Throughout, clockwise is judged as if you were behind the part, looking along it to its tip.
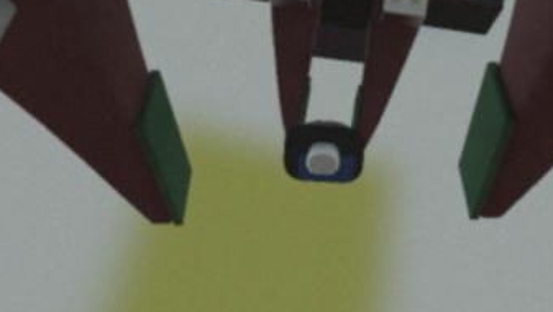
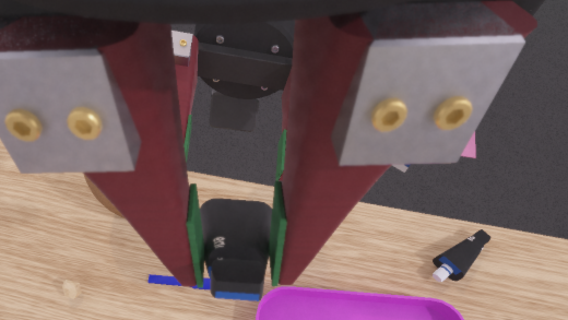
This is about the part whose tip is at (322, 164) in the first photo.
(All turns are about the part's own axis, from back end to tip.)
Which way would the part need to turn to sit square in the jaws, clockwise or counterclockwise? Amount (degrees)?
counterclockwise, 6°

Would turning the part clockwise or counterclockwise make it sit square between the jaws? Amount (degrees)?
counterclockwise, 6°
